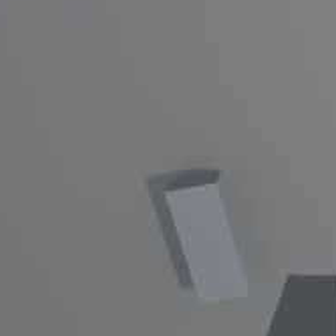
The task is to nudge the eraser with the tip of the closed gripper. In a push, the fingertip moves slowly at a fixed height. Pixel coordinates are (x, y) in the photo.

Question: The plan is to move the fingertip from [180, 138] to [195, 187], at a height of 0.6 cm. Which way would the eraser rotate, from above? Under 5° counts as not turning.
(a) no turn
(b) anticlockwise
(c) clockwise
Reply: a

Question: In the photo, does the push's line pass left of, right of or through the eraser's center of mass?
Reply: Through it

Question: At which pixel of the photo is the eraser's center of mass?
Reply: [210, 237]

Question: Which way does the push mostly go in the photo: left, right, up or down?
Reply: down
